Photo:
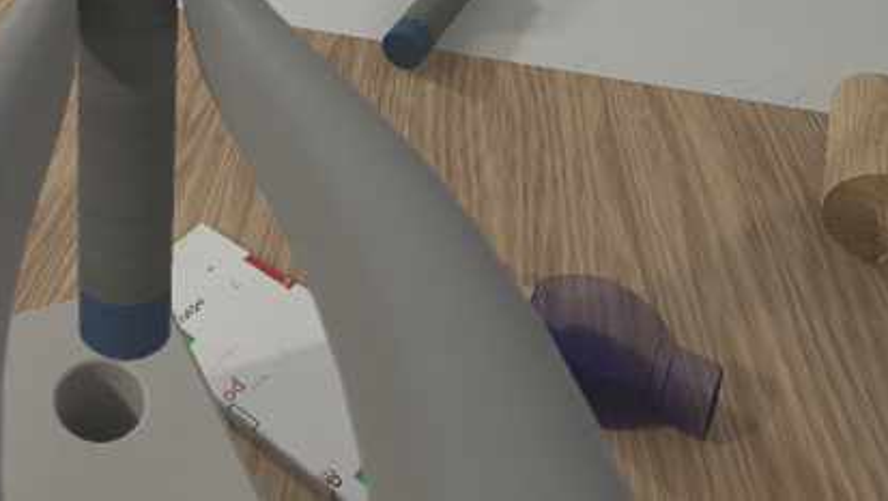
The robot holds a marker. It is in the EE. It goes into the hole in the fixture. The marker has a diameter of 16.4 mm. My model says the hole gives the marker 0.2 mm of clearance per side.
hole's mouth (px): (100, 398)
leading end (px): (124, 332)
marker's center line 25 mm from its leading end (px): (125, 205)
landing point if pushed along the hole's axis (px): (125, 408)
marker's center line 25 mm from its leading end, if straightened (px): (122, 223)
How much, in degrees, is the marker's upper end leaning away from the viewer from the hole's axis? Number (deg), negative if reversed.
11
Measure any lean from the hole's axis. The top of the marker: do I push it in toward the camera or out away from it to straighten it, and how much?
In toward the camera, 11 degrees
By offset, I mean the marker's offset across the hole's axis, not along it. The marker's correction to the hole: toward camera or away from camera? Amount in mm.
Away from camera, 2.0 mm.
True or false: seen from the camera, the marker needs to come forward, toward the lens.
False
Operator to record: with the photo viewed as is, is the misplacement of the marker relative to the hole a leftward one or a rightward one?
Rightward
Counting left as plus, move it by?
4.6 mm
